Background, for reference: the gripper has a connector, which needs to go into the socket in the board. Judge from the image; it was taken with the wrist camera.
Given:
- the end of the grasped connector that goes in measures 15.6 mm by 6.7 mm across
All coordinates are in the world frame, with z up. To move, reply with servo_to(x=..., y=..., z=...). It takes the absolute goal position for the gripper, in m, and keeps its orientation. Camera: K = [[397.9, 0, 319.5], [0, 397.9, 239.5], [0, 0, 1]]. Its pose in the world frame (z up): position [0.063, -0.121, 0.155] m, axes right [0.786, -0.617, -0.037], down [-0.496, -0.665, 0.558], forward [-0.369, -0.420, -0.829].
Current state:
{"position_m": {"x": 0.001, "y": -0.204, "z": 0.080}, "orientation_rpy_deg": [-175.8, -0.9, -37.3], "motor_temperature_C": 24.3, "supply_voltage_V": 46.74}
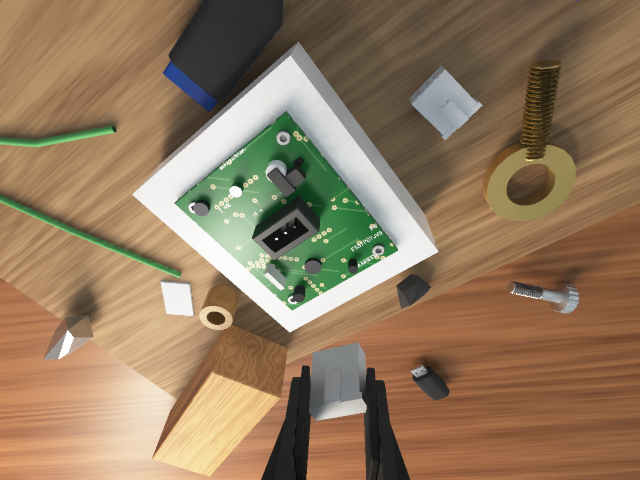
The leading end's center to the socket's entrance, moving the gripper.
servo_to(x=0.002, y=-0.171, z=0.052)
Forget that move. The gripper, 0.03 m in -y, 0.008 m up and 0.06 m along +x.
servo_to(x=0.061, y=-0.234, z=0.088)
